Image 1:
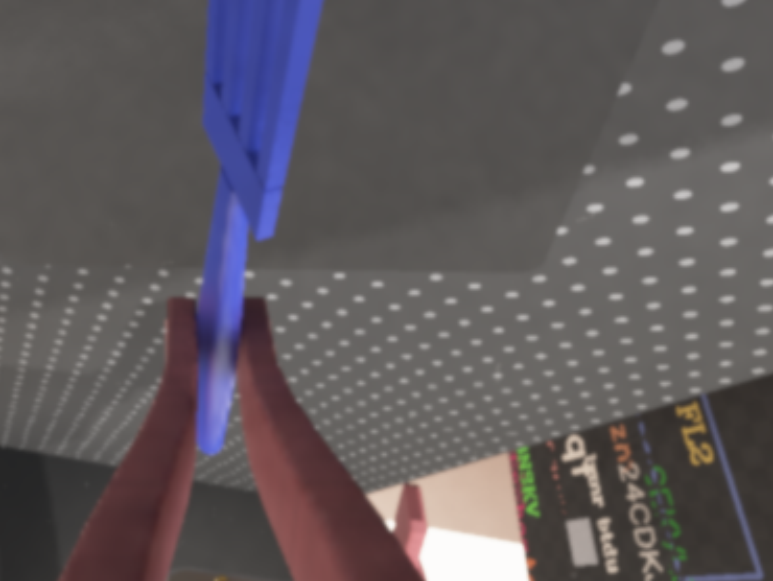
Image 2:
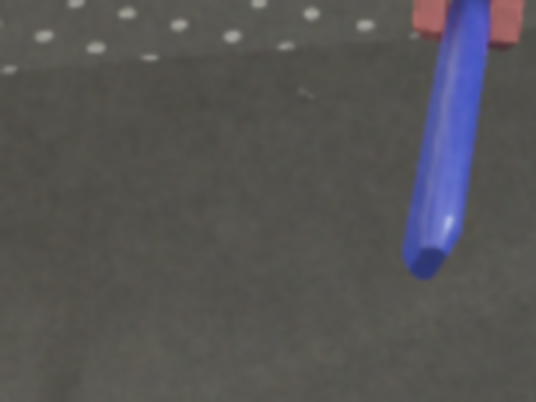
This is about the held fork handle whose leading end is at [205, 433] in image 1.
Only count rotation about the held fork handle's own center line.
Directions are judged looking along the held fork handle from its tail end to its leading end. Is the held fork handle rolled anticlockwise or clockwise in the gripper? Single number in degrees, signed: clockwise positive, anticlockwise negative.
-18.4
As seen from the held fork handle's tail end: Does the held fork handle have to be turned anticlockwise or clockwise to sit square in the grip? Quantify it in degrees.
Clockwise, 18.4°
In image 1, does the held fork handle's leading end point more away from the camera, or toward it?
Away
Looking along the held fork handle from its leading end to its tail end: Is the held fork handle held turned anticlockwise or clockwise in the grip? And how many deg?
Clockwise, 18.4°
